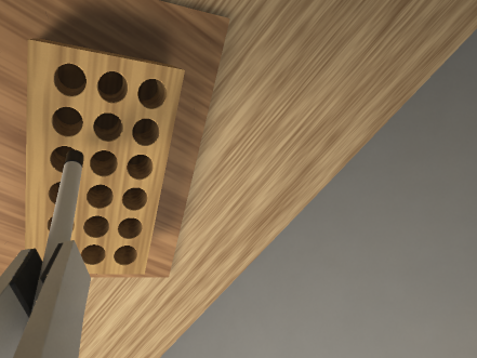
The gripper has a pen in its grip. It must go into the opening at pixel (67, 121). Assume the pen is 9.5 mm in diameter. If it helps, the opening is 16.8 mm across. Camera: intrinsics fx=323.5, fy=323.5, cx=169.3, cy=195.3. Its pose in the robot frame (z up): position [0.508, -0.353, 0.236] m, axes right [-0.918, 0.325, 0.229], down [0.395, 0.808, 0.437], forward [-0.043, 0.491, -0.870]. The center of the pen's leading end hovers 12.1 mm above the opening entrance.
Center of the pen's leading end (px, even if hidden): (75, 155)
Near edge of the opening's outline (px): (69, 107)
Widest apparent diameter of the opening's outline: 31 px
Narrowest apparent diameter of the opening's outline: 29 px
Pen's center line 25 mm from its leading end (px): (69, 186)
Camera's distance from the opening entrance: 19.7 cm
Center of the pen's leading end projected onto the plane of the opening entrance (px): (76, 148)
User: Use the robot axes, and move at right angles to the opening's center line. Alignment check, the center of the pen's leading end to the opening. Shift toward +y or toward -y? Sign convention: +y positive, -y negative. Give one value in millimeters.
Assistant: -15.9
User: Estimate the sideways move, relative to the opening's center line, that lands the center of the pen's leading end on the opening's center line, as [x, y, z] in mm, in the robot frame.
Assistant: [-2.9, -15.9, 0.0]
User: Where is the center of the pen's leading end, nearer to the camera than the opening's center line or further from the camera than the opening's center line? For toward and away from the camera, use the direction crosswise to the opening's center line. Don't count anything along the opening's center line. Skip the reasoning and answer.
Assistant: Further
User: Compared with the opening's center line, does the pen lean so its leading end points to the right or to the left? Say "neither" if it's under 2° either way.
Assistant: Right
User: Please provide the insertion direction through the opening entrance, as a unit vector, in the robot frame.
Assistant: [0.00, 0.00, -1.00]
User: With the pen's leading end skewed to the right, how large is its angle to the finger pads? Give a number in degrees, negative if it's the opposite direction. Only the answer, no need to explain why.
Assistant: 0.0
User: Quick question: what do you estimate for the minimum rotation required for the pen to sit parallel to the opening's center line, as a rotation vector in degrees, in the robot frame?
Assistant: [16, -14, 0]
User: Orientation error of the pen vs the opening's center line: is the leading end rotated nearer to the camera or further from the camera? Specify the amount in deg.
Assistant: Nearer, 21.4°
